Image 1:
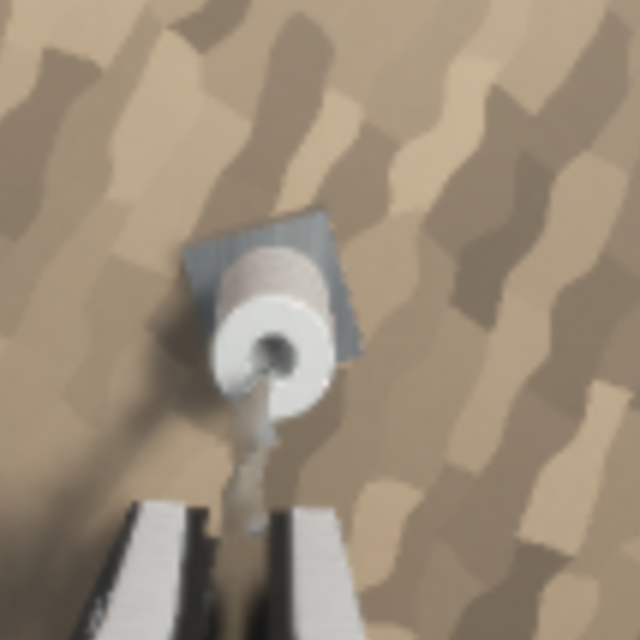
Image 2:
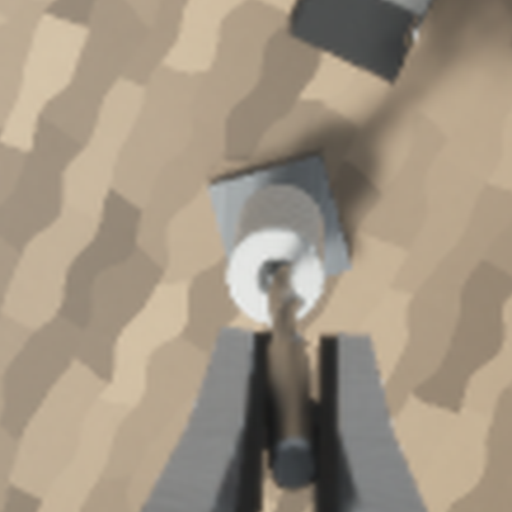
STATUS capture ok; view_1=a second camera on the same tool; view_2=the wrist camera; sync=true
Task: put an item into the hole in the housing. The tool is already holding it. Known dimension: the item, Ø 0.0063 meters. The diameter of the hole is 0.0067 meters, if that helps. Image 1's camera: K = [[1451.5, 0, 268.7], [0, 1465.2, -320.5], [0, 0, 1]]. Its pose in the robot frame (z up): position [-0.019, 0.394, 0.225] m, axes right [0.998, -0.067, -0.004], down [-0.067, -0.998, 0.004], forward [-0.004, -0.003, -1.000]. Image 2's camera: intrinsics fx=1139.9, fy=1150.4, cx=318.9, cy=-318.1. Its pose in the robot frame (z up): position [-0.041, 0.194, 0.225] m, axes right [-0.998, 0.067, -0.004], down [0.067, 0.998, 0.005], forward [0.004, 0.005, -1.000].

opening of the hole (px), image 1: (273, 359)
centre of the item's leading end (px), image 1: (260, 380)
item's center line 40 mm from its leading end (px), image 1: (238, 596)
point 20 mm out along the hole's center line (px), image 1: (272, 433)
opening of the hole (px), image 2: (275, 277)
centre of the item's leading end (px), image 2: (285, 272)
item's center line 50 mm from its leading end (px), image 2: (291, 420)
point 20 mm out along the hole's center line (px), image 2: (270, 342)
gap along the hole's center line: 2.0 mm
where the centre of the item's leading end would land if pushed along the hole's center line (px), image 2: (285, 266)
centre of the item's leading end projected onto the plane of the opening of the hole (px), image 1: (260, 373)
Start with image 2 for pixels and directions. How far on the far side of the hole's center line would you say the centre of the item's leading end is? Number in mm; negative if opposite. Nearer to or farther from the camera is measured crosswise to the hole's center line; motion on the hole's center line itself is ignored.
-2.1
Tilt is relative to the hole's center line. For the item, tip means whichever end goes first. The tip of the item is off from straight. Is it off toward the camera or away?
away
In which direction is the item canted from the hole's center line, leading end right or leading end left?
left
